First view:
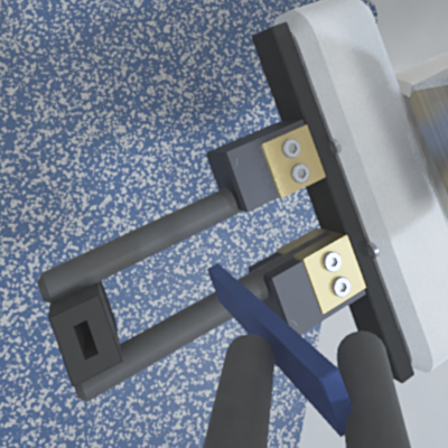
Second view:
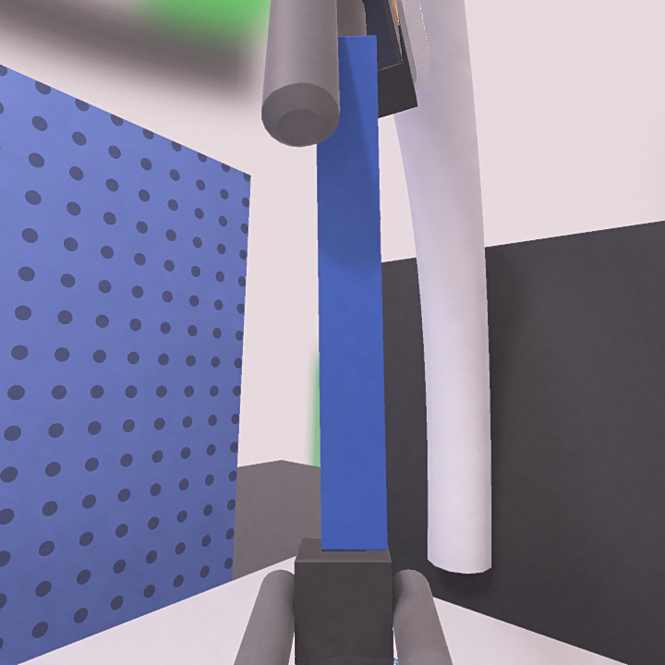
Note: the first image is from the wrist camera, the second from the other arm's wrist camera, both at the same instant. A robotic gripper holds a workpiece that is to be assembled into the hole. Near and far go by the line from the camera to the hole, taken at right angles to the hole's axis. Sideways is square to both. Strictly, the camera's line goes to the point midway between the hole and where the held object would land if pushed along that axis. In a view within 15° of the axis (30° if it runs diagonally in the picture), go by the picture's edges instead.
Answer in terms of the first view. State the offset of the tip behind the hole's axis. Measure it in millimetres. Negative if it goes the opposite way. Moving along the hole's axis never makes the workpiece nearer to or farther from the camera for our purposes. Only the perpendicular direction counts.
-1.4

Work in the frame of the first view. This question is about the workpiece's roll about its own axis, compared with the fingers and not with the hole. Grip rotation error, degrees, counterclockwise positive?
+19°

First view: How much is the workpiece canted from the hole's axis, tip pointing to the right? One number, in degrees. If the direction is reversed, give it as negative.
-1

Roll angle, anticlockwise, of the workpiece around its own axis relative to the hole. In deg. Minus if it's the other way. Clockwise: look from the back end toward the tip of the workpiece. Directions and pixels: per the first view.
1
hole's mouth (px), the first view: [85, 340]
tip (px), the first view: [218, 281]
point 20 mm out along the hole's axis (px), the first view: [86, 372]
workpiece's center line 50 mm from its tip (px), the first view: [290, 353]
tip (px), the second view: [354, 546]
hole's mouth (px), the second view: [343, 548]
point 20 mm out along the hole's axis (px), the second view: [341, 445]
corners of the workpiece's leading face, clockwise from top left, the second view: [322, 542], [385, 542], [387, 551], [321, 551]
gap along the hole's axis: 11.5 mm
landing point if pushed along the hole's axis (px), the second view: [355, 639]
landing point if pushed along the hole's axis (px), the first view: [208, 270]
